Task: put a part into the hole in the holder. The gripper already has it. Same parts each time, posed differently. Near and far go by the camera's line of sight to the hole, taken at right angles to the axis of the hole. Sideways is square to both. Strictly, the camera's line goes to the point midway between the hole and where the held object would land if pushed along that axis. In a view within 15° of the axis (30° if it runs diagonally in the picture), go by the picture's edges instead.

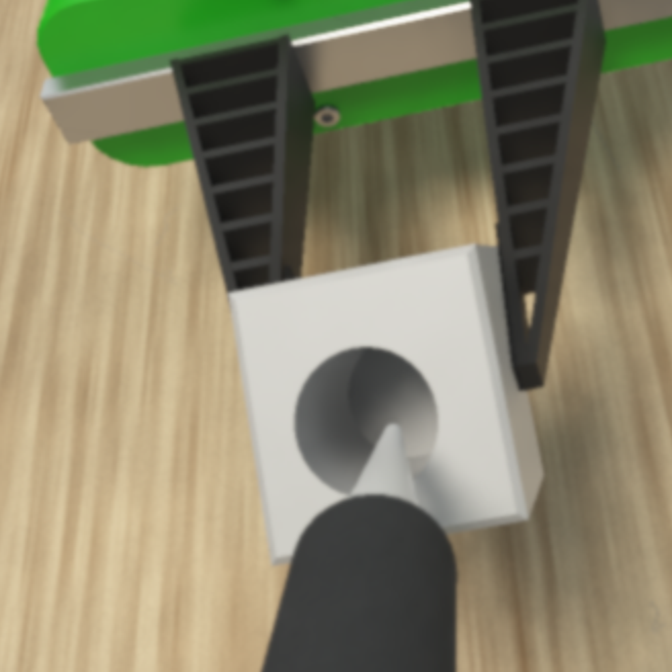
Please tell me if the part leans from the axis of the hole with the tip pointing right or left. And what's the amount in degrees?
Left, 7 deg
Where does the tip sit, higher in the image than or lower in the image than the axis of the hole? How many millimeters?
Lower, 0.5 mm

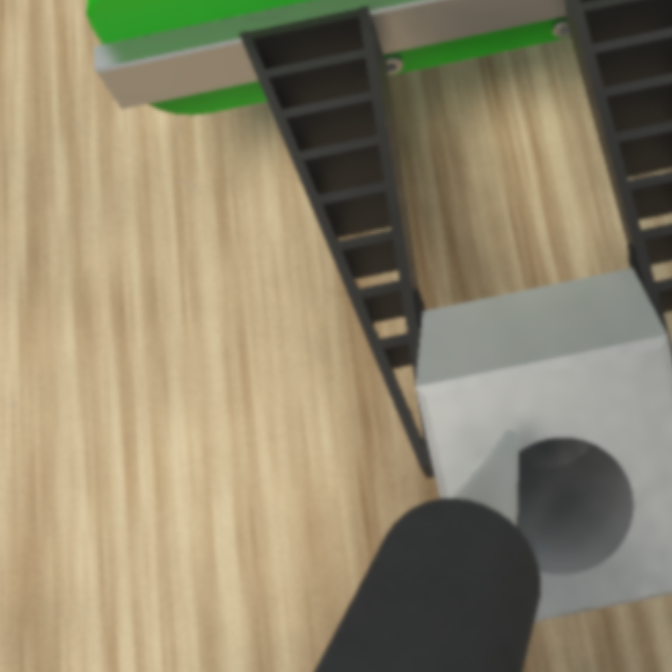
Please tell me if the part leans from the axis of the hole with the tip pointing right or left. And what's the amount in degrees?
Right, 10 deg
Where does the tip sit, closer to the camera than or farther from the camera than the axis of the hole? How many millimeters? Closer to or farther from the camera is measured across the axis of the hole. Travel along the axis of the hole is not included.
Closer, 13.6 mm

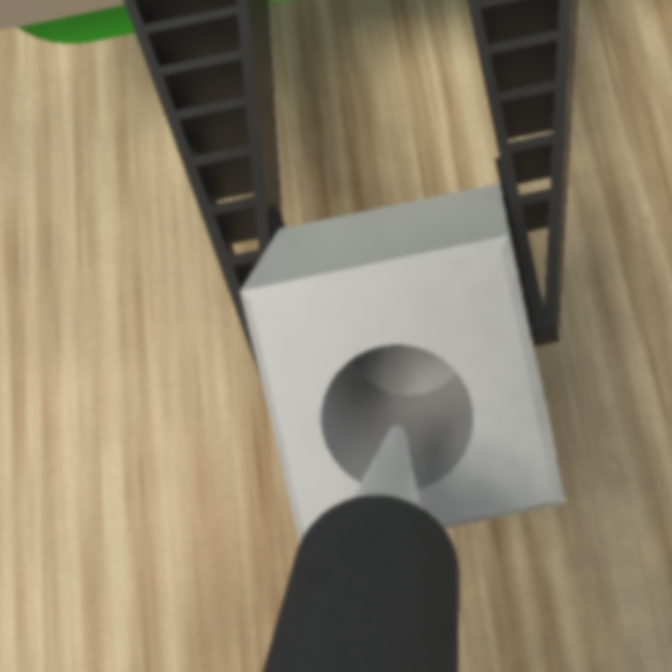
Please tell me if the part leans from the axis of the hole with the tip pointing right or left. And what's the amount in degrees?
0 deg
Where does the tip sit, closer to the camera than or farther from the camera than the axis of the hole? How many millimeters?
Farther, 1.8 mm

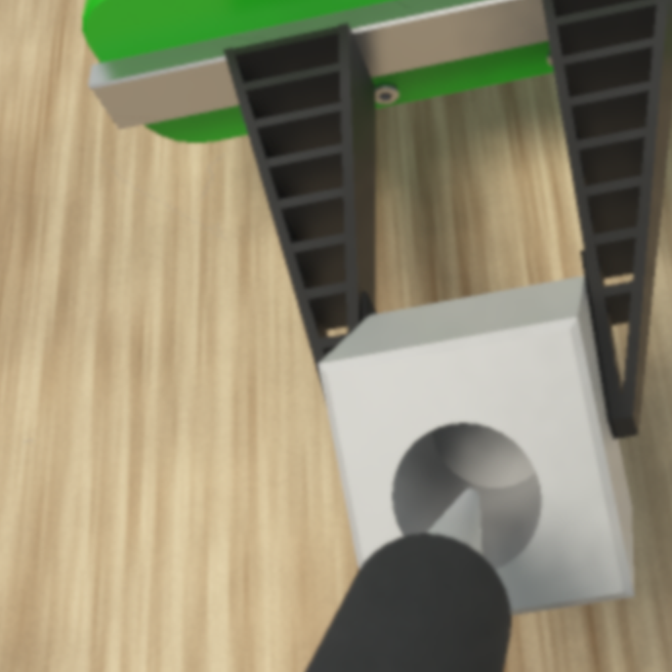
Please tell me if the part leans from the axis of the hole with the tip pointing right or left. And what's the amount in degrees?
0 deg
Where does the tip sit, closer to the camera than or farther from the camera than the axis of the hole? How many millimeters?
Closer, 0.9 mm

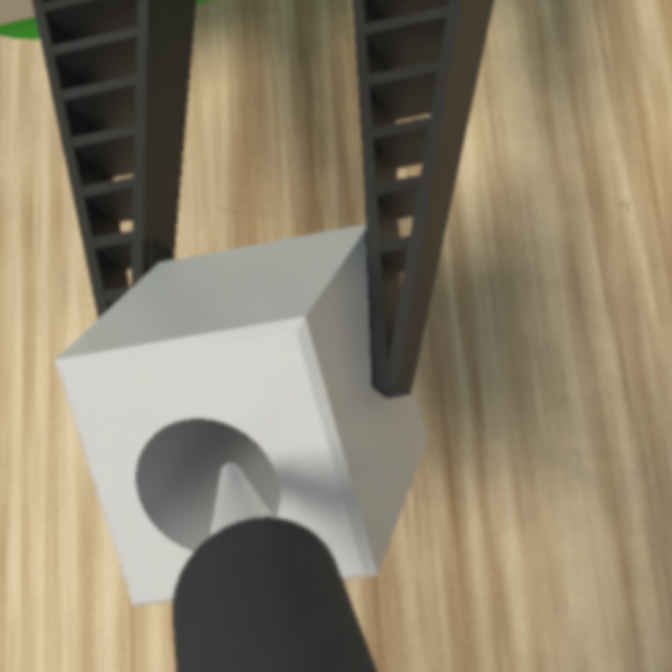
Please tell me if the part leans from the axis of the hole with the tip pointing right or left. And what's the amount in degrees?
Left, 15 deg
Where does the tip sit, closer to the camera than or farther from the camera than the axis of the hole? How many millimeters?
Closer, 5.2 mm

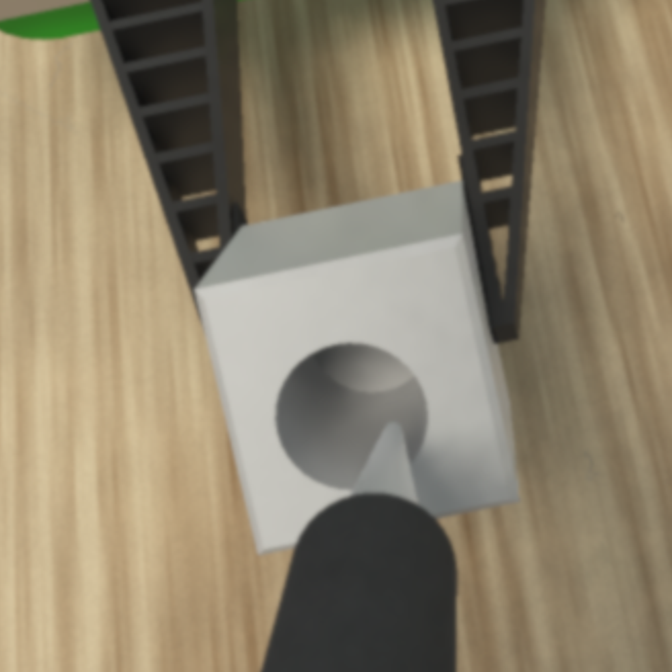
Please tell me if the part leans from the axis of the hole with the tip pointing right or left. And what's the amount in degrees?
0 deg
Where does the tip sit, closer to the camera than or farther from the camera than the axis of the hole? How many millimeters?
Farther, 0.7 mm

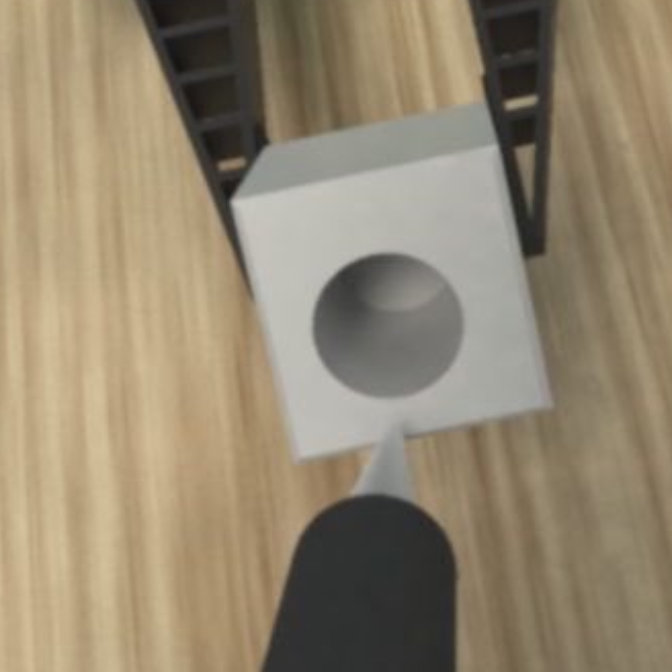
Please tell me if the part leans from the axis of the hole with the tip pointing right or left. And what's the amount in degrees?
Right, 2 deg
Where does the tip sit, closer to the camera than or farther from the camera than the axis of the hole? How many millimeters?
Farther, 12.0 mm

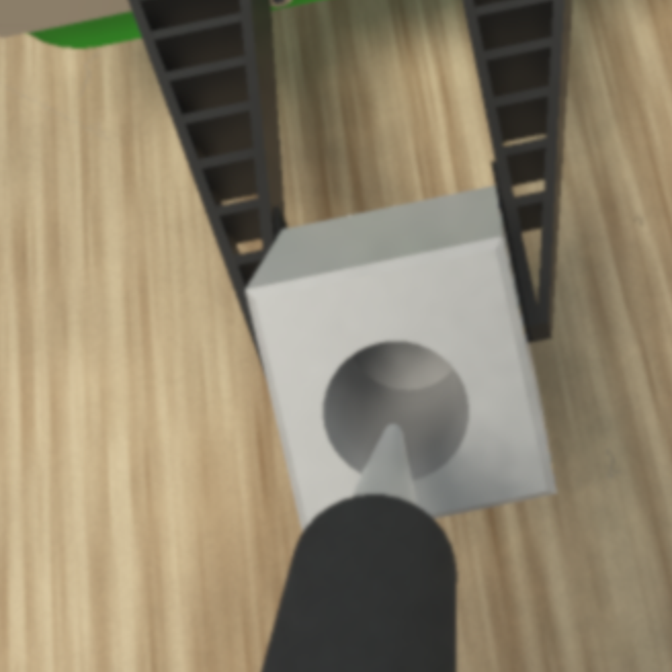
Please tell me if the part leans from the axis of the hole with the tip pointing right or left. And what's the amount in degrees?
0 deg
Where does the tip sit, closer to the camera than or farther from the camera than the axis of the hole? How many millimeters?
0.0 mm
